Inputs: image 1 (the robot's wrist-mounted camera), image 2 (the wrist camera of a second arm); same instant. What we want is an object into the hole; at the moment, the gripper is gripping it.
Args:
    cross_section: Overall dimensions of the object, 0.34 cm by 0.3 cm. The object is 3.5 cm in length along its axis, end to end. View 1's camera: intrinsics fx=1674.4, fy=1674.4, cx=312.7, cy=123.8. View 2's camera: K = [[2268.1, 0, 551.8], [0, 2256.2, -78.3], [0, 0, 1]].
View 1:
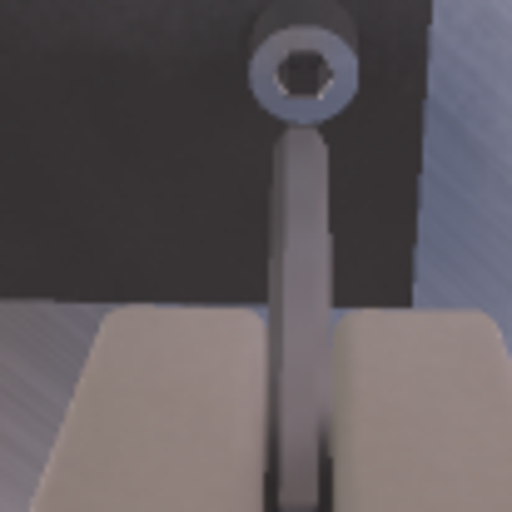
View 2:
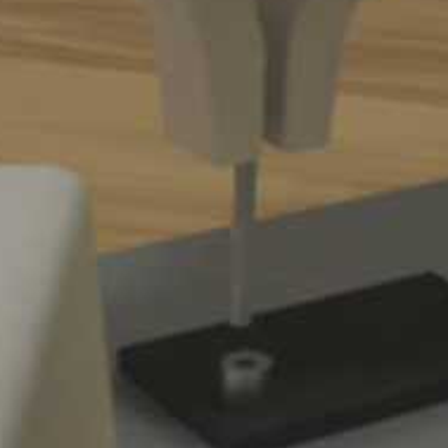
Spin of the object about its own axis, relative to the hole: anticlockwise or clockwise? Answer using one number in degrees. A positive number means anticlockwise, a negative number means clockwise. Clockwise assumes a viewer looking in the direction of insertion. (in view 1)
1

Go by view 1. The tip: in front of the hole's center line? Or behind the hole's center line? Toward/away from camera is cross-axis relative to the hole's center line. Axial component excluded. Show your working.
View 1: tip at (300,146), hole at (304,75)
View 2: tip at (239,323), hole at (246,361)
Let g be the gap along the axis, d the offset away from view 1's camera, and s the offset to the right in view 1
s ≈ -0.2 mm
In view 1 it looks 4.5 mm out along the axis: 0.46 g + 0.89 d = 4.5
In view 2 it looks 5.4 mm out along the axis: 0.9 g + 0.37 d - 0.24 s = 5.4
Solving: g = 4.9 mm, d = 2.5 mm
=> behind

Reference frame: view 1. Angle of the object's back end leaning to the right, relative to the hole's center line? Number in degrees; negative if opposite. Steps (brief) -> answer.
Tip at (300,146)
30 mm back along its center line: (298,457)
If it were straight, that would be at (298,457)
The difference has a component of 0.0 px to the right
At about 20.8 px/mm, that's 0.0 / 20.8 = 0.0 mm
Its back end leans asin(0.0 / 30) = 0° that way
=> 0
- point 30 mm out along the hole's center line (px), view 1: (303,353)
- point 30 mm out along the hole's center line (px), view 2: (254,166)
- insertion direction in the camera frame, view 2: [-0.07, 0.96, 0.26]
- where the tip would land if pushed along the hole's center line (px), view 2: (238,354)
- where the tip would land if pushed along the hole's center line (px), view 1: (300,108)
